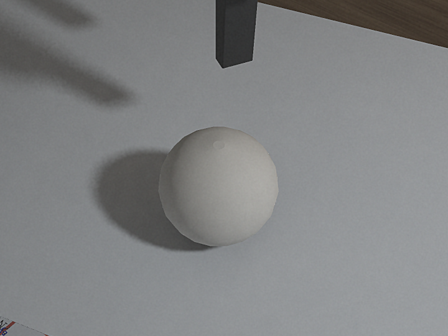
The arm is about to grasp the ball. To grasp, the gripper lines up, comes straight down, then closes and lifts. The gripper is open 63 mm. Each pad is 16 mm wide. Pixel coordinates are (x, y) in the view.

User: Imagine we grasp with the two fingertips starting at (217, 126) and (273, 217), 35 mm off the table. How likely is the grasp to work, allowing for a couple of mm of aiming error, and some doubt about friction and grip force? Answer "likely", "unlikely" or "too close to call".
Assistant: likely
